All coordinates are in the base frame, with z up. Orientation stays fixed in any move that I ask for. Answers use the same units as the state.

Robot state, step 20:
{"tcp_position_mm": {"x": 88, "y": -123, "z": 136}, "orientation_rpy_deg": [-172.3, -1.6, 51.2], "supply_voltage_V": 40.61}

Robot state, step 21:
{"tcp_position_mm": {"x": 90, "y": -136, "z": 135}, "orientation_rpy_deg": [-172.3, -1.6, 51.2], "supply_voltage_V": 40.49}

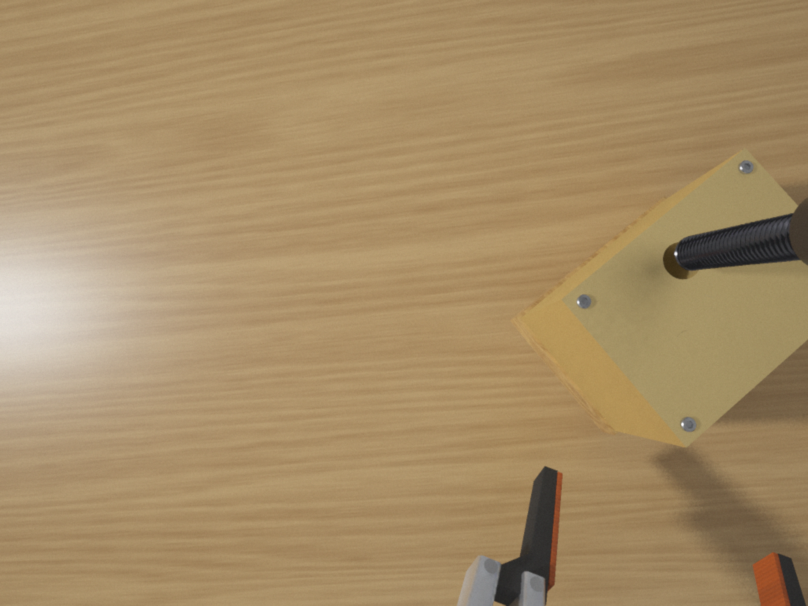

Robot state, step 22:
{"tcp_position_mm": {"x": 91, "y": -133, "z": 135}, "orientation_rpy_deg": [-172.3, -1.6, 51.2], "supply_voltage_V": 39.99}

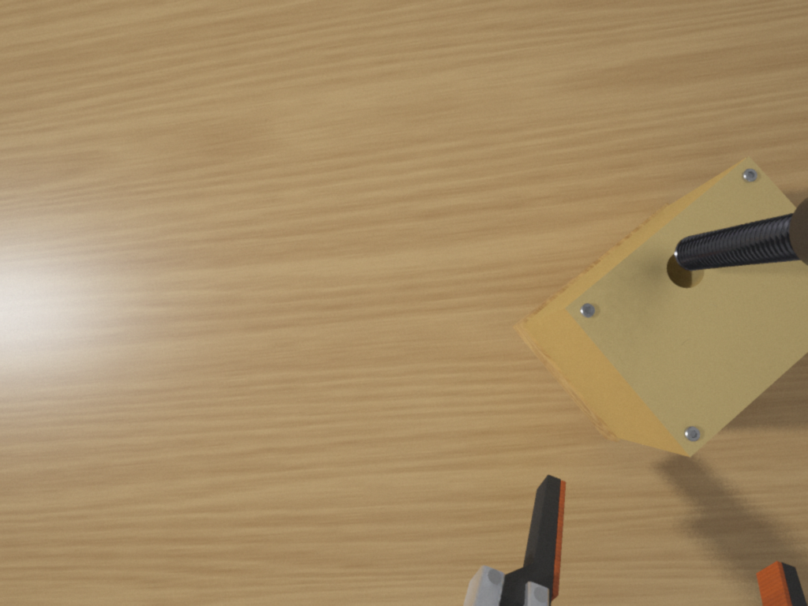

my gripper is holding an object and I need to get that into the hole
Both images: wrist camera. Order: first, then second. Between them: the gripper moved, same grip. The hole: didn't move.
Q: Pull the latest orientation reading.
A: [-172.3, -1.6, 51.2]
